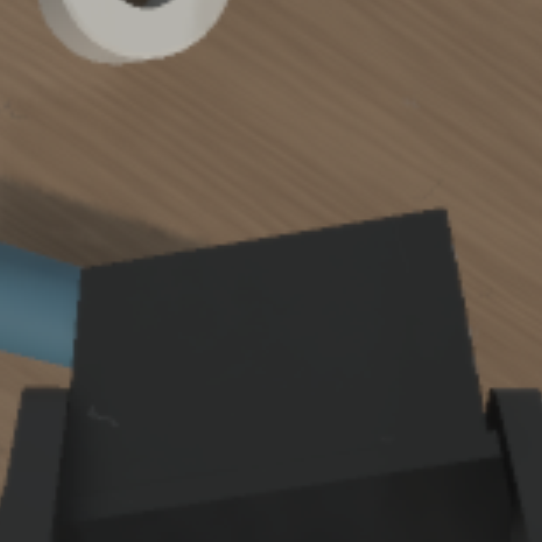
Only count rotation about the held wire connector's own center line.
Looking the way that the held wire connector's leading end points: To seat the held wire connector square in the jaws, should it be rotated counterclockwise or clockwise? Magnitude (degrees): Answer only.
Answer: 13 degrees clockwise

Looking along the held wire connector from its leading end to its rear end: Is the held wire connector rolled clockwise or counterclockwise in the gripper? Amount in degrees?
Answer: 13 degrees clockwise

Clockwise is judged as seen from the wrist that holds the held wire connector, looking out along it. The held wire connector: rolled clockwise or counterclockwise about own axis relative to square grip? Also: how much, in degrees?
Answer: 13 degrees counterclockwise
